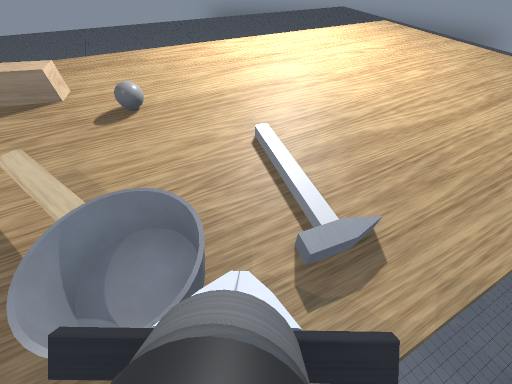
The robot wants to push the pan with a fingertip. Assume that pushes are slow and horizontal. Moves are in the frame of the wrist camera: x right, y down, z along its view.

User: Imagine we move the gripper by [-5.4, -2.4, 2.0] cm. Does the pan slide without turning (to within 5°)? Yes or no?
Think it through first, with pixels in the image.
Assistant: The push goes from [239, 273] to [176, 236].
In the image, it goes mostly left.
The center of mass is at [125, 262].
The push's line passes above the center of mass.
Pushing left, above the center of mass, turns it counterclockwise.
Answer: No
